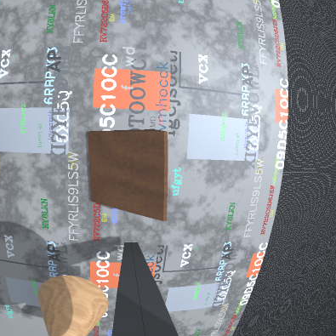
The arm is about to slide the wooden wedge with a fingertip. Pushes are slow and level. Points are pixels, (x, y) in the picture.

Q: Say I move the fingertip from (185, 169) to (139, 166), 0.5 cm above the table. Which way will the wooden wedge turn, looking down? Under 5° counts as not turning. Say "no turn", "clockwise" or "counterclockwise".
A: no turn
